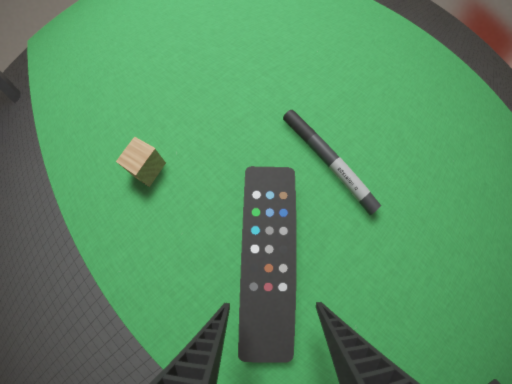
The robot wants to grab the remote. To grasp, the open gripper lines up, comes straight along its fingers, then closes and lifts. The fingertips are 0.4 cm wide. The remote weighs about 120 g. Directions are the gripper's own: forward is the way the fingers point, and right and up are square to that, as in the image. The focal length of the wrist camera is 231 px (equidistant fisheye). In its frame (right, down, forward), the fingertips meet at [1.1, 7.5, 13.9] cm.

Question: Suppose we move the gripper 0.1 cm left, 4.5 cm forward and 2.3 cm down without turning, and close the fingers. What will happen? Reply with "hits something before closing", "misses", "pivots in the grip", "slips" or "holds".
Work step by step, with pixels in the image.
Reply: Open fingertips: [236, 299] and [301, 299]
Their height above the table: 0.8 cm
Way in: clear.
The fingers overlap it by 1.3 cm from their tips.
Width at the pads: 4.6 cm
Once gripped, the pads press on it head-on.
Weight: about 120 g
Center of mass: [268, 263]
The pads can hold that.
Answer: holds

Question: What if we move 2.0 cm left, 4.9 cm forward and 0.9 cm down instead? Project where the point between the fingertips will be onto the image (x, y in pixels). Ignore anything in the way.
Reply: [246, 283]
